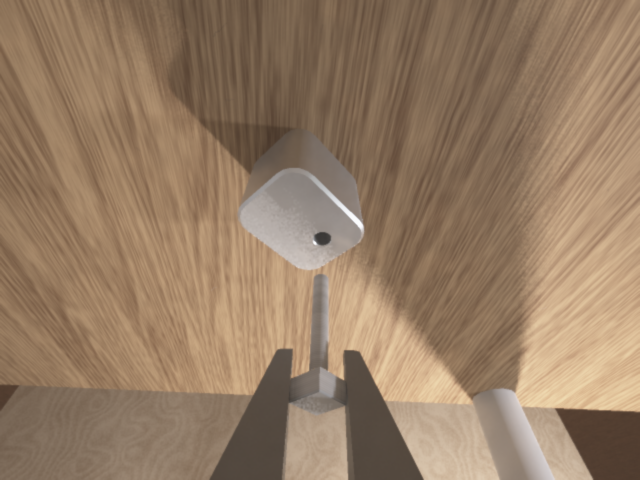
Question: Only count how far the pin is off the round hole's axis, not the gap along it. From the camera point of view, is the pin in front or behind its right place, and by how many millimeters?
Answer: Behind, 4.1 mm

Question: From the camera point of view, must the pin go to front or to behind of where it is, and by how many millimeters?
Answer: To front, 4.1 mm

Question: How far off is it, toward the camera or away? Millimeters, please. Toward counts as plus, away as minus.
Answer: -4.1 mm
